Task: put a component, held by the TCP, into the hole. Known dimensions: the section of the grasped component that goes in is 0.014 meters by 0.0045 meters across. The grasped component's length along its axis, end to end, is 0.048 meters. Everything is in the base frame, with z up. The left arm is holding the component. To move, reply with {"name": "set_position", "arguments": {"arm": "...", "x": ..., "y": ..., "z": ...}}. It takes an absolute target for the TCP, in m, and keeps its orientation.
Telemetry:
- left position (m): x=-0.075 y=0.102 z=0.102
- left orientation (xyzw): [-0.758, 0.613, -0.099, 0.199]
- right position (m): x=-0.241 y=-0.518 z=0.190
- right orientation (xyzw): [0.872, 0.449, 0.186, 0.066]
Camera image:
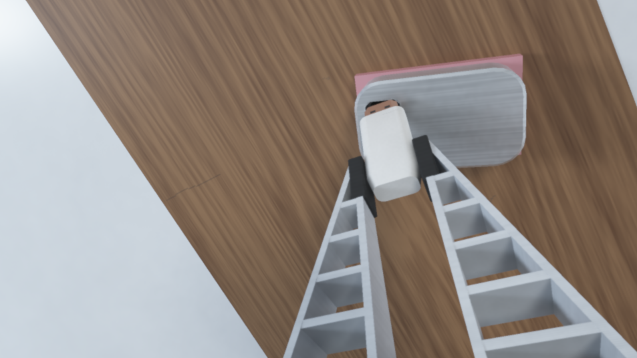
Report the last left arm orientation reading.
[-0.758, 0.613, -0.099, 0.199]
